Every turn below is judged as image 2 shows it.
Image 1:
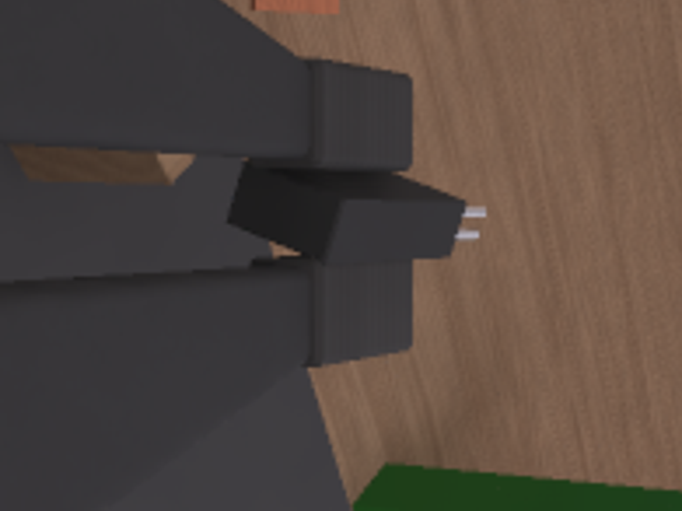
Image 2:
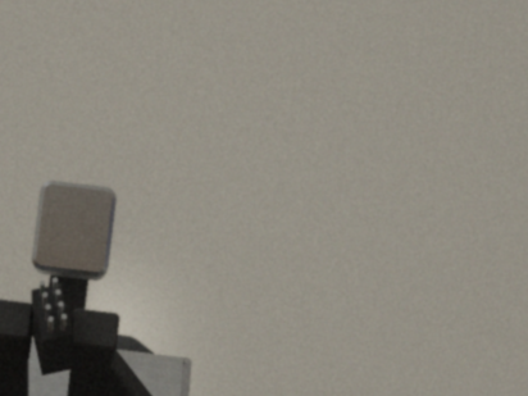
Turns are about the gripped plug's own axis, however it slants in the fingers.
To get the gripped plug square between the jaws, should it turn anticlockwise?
No
